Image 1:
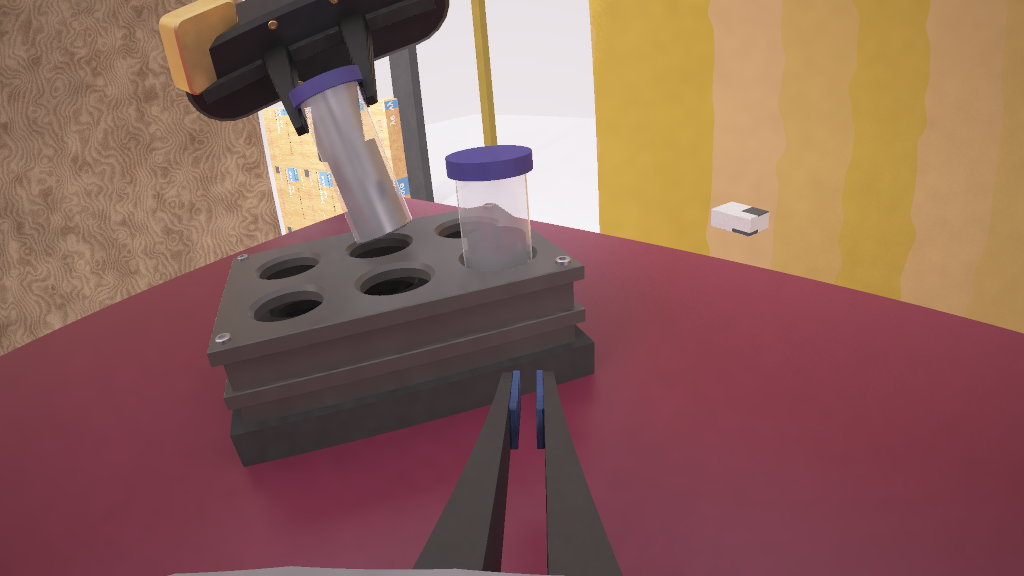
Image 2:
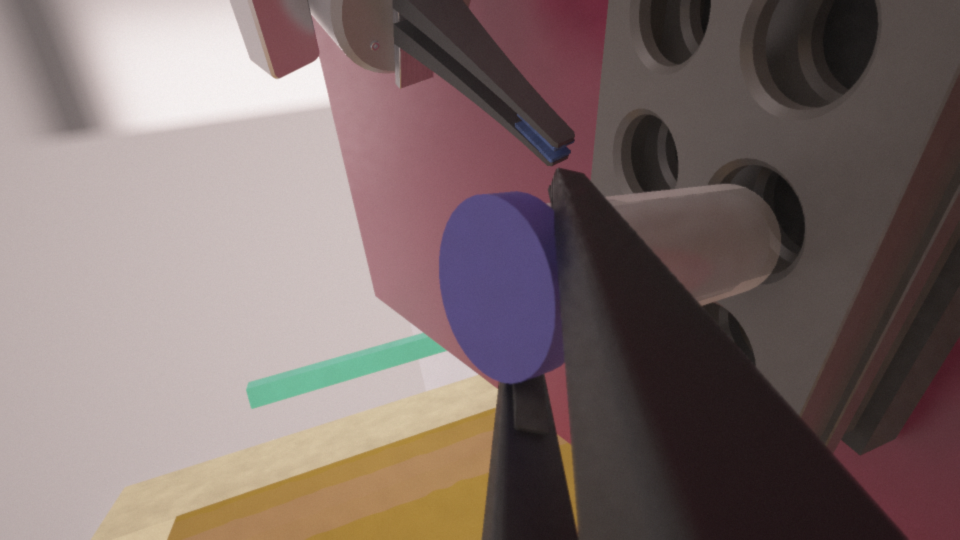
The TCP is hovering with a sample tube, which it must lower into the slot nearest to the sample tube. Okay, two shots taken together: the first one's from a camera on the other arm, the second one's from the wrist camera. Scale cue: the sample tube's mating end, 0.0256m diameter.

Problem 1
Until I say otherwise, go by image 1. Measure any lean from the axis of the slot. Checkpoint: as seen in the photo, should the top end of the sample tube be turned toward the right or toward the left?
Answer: right
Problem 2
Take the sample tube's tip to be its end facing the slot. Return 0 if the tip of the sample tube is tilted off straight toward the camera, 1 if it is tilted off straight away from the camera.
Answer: 0
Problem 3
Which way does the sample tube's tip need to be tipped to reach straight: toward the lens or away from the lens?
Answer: Away from the lens, by 11°.
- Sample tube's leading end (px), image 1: [385, 232]
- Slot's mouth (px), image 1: [378, 244]
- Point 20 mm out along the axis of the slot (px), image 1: [371, 199]
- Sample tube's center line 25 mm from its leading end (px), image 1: [362, 177]
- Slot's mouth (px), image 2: [748, 222]
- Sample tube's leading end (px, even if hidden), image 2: [726, 238]
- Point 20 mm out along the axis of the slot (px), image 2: [678, 241]
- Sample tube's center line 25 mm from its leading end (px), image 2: [659, 253]
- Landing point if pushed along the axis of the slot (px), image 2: [742, 234]
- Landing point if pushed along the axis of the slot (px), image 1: [387, 243]
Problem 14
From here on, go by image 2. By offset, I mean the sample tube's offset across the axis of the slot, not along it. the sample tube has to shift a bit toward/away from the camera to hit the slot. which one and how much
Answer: toward, 2.6 mm
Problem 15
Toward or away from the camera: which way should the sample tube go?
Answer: Toward the camera
